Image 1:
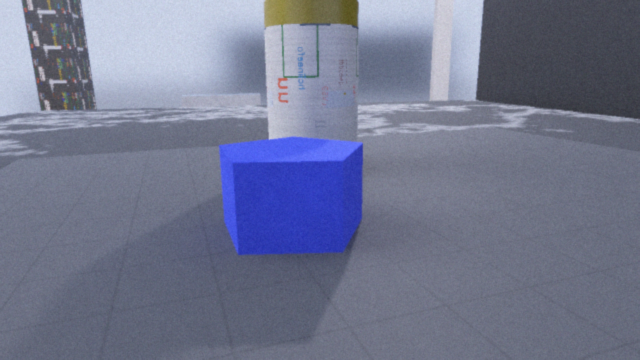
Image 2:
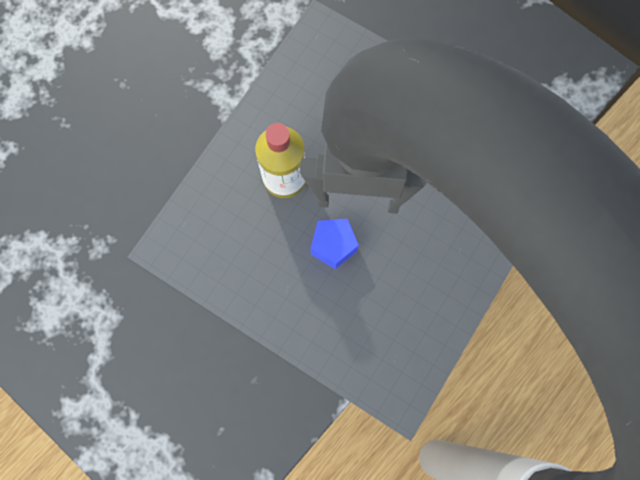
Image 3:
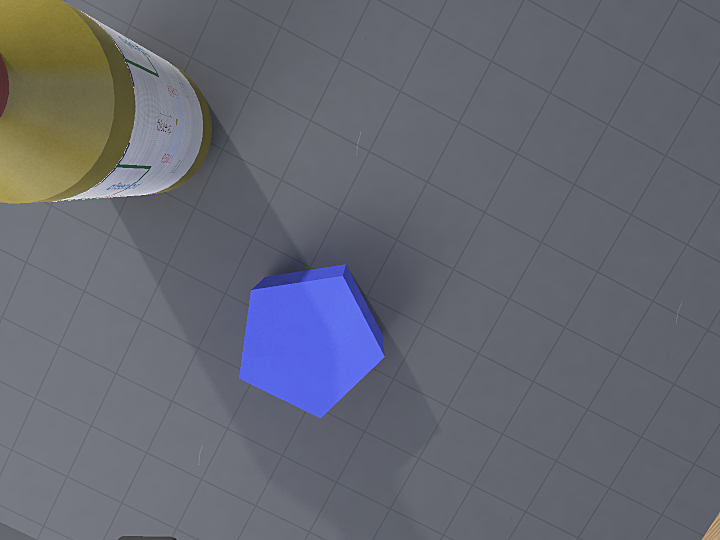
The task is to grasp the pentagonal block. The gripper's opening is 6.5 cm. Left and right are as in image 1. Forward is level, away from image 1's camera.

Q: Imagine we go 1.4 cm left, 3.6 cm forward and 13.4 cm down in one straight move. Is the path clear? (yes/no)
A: yes
